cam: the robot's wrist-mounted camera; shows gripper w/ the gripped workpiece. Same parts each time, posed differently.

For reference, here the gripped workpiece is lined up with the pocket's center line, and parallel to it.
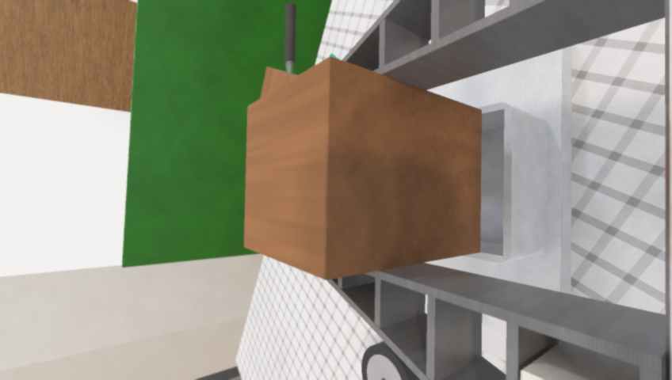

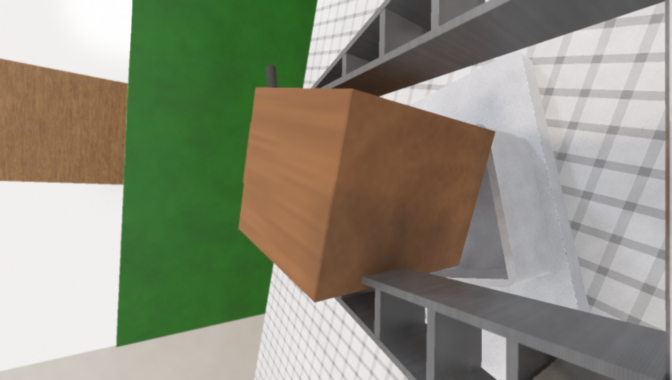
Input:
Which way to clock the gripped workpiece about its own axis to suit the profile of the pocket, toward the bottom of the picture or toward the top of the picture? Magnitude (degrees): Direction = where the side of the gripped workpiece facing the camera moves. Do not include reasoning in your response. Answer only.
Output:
Up, 26°
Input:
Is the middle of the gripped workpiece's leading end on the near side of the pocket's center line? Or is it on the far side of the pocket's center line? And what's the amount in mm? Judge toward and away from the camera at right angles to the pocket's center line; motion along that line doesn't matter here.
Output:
Far side, 1.4 mm
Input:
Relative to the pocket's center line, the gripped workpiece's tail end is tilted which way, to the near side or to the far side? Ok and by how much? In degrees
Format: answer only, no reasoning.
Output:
Near side, 2°
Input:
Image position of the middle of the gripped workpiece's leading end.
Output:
(420, 184)
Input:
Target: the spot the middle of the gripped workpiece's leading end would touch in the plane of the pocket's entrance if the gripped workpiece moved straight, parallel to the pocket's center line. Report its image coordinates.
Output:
(428, 184)

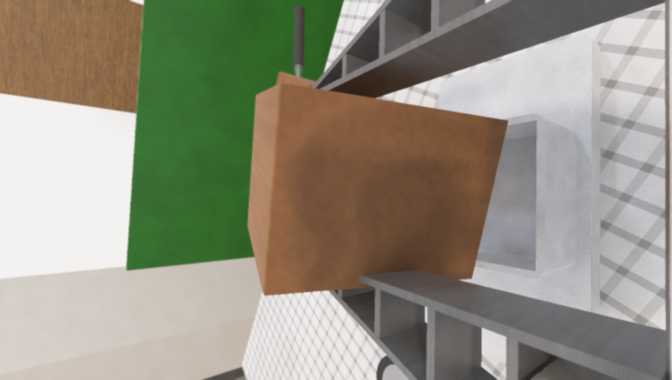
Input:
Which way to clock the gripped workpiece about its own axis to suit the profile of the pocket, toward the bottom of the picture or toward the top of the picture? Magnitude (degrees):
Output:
Up, 14°
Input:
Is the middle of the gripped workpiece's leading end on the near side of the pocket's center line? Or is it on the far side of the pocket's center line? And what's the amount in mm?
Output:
Near side, 2.1 mm
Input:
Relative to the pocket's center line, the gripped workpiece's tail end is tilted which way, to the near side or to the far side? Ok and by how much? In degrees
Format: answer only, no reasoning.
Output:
Far side, 16°
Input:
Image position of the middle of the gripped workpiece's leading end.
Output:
(437, 185)
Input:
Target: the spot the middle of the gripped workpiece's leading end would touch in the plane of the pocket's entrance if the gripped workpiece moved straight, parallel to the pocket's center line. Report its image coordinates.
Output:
(470, 187)
